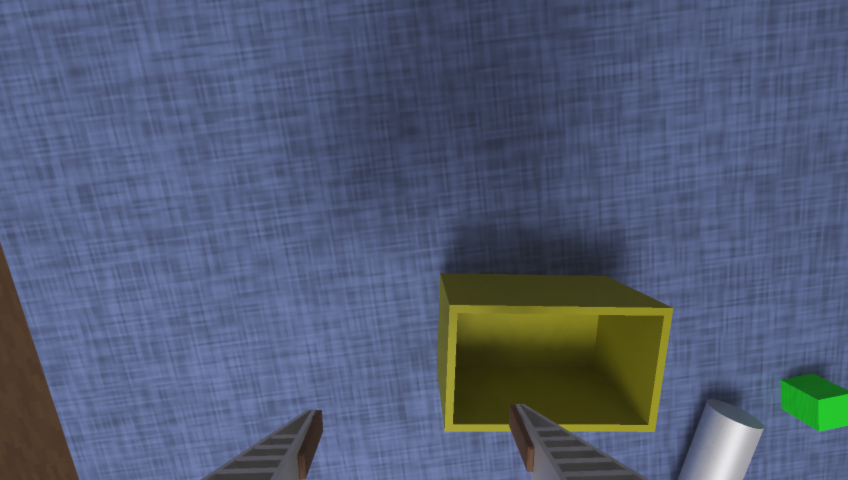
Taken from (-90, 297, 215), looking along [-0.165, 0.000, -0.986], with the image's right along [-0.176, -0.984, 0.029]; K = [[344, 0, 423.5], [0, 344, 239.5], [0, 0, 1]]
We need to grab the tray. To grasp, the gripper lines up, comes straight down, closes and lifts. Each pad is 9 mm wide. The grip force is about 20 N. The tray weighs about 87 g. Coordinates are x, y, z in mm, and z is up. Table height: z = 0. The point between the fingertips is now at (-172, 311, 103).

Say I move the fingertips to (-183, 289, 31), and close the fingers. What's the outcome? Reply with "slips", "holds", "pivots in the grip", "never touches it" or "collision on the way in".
holds

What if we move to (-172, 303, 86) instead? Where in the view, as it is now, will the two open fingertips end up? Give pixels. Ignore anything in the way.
(353, 388) and (516, 384)

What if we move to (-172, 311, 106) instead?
(320, 425) and (511, 420)

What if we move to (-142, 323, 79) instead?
(294, 321) and (456, 318)

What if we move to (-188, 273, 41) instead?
(428, 355) and (549, 353)
